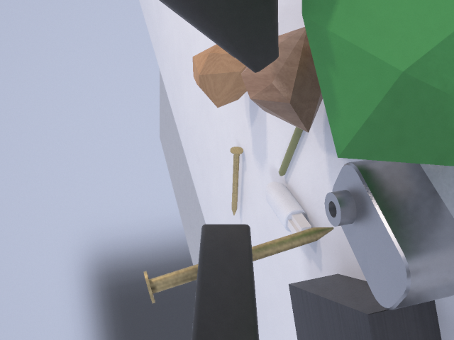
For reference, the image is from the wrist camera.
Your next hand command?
Tilt the held pin's rear end 7° toward the top of the picture and 5° toward the viewer, pivoting on its tip. Move the held pin 7.2 mm toward the top of the picture and 10.3 mm away from the viewer. Then guide it straight in.
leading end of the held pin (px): (333, 228)
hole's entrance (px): (332, 209)
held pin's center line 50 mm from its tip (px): (206, 268)
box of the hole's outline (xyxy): [328, 201, 336, 217]
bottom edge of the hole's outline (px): (334, 217)
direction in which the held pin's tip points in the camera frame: [0.95, -0.27, 0.18]
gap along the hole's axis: 6.1 mm
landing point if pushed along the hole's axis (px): (347, 225)
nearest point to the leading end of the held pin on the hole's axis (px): (318, 211)
